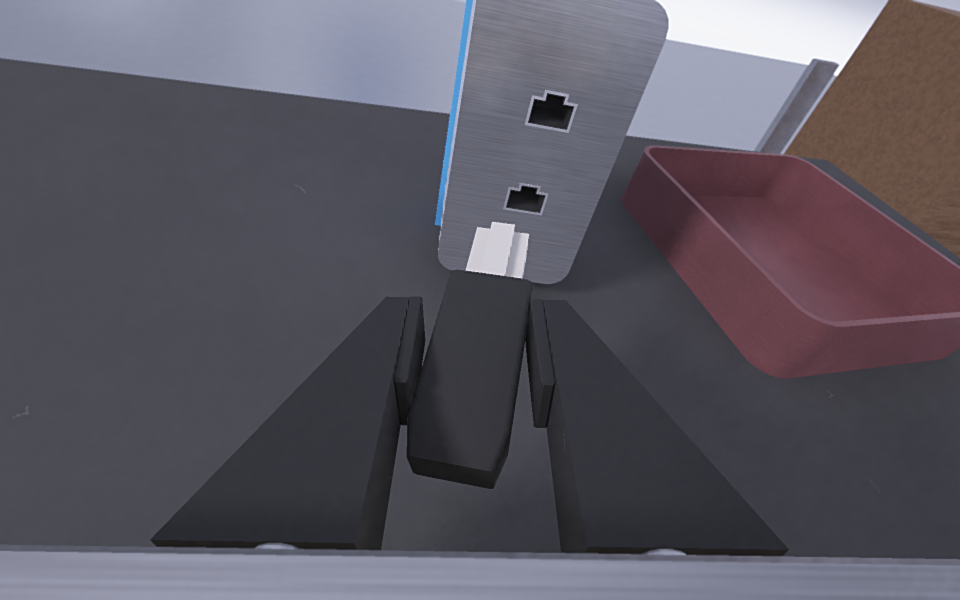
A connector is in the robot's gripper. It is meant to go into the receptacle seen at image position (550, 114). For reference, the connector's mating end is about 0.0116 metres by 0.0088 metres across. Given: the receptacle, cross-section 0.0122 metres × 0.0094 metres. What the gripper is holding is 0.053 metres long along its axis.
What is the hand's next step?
Swing the connector's rear end 12 deg right and 7 deg towards the camera, pivoting on its tip. Twist it 10 deg clockwise, as seen from its rear end. Move the connector 17.0 mm right and 4.5 mm towards the camera. Then guide it straight in.

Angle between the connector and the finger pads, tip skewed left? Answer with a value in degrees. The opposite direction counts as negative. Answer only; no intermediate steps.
-10

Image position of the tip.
x=502, y=240

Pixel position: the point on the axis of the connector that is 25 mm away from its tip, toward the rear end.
x=482, y=331

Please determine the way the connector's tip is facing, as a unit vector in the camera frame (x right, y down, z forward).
[0.19, -0.79, 0.59]

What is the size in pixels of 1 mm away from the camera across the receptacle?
3.3

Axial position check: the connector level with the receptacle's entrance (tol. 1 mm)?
No

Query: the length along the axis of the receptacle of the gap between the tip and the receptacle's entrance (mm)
51.3

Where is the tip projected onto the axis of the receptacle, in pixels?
x=576, y=210

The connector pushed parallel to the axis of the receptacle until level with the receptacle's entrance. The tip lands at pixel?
x=497, y=140

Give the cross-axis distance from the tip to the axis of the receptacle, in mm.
17.6
